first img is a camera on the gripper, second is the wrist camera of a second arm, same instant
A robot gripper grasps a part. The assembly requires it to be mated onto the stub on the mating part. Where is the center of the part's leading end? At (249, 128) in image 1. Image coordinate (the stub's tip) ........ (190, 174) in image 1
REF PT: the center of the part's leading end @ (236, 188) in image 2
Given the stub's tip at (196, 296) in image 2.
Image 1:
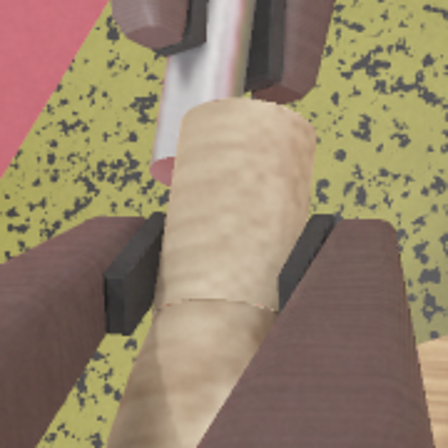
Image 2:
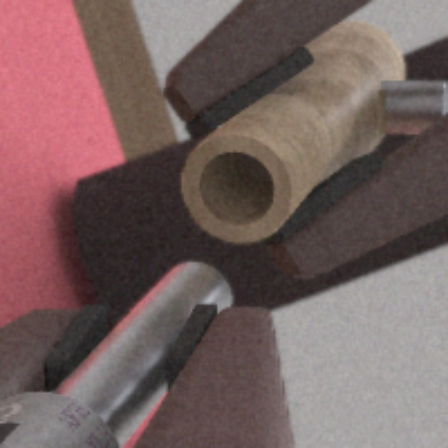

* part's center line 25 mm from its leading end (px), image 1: (219, 356)
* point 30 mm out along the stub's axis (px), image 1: (152, 439)
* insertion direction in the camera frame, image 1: [0.01, -0.88, 0.48]
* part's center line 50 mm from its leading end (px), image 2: (325, 100)
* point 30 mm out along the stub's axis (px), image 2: (257, 226)
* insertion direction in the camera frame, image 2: [-0.08, 0.28, -0.96]
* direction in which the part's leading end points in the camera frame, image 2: [-0.08, 0.28, -0.96]
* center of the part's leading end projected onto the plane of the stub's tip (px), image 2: (235, 189)
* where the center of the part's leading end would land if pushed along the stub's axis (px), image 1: (250, 124)

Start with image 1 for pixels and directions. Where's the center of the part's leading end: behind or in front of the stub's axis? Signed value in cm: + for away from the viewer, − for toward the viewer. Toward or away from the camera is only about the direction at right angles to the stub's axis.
-1.37

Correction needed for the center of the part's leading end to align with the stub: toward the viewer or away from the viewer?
away

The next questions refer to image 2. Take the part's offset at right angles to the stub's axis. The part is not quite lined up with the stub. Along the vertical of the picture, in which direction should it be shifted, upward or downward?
Downward

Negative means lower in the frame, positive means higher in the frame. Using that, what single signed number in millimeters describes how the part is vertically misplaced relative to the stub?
+13.6 mm

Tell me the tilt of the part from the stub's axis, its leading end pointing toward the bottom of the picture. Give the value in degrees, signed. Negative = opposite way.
0
